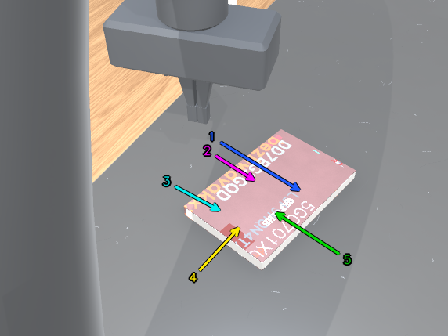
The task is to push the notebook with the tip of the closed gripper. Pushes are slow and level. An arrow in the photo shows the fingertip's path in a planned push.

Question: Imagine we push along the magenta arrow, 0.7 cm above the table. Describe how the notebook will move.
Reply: It slides along with almost no turn.
